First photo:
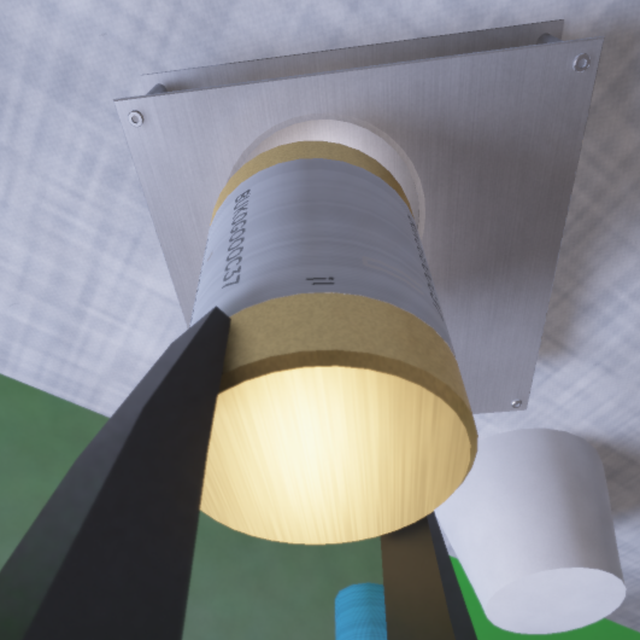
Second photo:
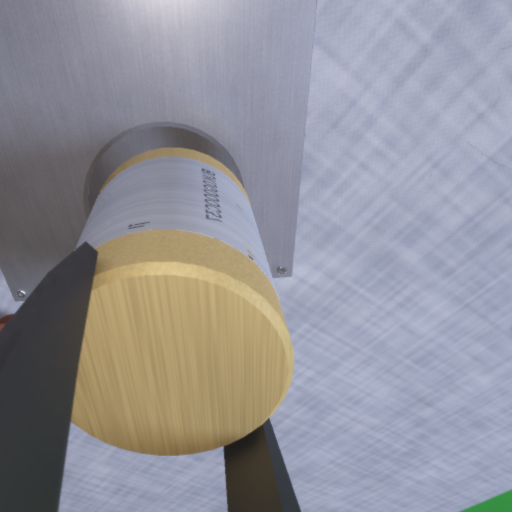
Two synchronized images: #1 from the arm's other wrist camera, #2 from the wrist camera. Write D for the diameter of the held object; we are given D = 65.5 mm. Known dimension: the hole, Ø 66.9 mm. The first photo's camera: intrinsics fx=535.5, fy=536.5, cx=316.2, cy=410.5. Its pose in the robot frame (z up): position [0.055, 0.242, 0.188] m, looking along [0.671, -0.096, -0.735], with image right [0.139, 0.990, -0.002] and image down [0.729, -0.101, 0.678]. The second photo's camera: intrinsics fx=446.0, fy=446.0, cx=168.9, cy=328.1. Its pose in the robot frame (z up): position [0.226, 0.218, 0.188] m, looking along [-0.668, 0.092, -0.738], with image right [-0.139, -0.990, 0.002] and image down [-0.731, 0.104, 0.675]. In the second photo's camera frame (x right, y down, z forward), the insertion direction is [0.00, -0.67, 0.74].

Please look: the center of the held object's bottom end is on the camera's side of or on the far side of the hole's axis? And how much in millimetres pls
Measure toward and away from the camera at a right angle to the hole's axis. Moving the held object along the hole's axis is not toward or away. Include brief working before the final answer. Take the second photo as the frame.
The second photo: leading end at (172, 227), hole at (164, 205)
The first photo: leading end at (312, 243), hole at (323, 225)
Let g be the gap along the axis, d the offset away from the second photo's camera, and s the offset to the right in the second photo
s ≈ 3.7 mm
In the second photo it looks 8.8 mm out along the axis: 0.45 g + 0.89 d - 0.02 s = 8.8
In the first photo it looks 5.3 mm out along the axis: 0.4 g - 0.92 d - 0.02 s = 5.3
Solving: g = 16.8 mm, d = 1.5 mm
Answer: Far side, 1.5 mm
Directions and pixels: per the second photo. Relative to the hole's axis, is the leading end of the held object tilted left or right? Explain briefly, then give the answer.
Leading end at (172, 227)
50 mm back along its center line: (169, 292)
If it were straight, that would be at (173, 304)
The difference has a component of 4.7 px left
At about 3.03 px/mm, that's 4.7 / 3.03 = 1.6 mm
Its back end leans asin(1.6 / 50) = 2° that way, so its leading end points right
Answer: Right
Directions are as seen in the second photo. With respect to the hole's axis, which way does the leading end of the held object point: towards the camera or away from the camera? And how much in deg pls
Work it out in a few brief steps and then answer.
Leading end at (172, 227)
50 mm back along its center line: (169, 292)
If it were straight, that would be at (173, 304)
The difference has a component of 11.0 px towards the camera
At about 2.37 px/mm, that's 11.0 / 2.37 = 4.6 mm
Its back end leans asin(4.6 / 50) = 5° that way, so its leading end points away from the camera
Answer: Away, 5 degrees
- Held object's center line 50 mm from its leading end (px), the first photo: (317, 344)
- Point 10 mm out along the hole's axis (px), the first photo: (323, 238)
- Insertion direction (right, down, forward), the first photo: [0.00, -0.68, 0.74]
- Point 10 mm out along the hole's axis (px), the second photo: (163, 216)
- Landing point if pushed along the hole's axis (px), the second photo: (172, 208)
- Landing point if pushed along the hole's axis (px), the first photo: (312, 221)
